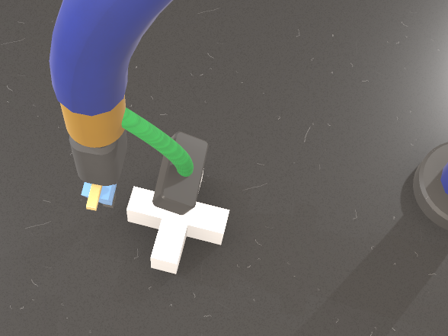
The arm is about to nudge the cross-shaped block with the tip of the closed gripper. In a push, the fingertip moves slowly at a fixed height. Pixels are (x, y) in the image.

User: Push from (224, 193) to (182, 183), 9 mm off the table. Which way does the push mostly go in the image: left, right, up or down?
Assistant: left

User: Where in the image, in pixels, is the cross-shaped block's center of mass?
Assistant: (177, 215)

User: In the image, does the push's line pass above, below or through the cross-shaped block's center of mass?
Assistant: Above it

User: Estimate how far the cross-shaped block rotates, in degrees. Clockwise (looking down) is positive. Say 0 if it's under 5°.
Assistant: -21
